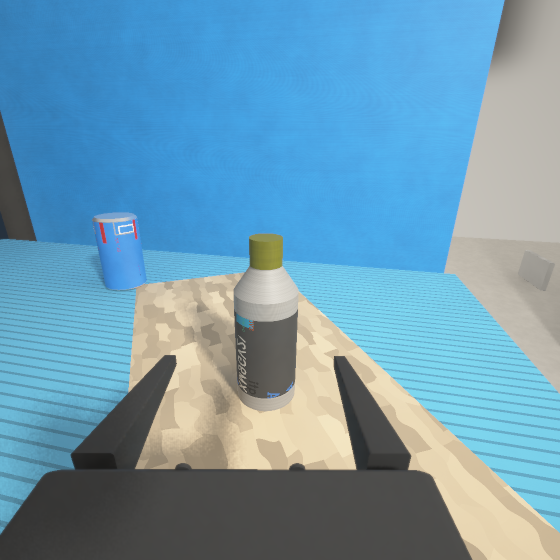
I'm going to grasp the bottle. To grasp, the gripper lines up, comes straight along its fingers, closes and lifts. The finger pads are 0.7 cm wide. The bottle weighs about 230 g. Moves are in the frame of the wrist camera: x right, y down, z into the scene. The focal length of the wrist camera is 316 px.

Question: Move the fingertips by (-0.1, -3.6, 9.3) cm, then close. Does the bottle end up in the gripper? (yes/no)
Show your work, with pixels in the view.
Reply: Open fingertips: (213, 284) and (312, 285)
Their height above the table: 12.2 cm
Way in: clear.
The fingers overlap it by 0.3 cm from their tips.
They meet a corner or a slope.
That's too steep for friction to hold.
Answer: no

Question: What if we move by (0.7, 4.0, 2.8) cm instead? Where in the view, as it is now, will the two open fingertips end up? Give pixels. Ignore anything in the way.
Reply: (204, 413) and (337, 414)

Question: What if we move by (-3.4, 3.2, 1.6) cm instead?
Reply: (124, 409) and (267, 410)

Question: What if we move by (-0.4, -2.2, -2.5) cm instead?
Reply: (148, 322) and (334, 324)
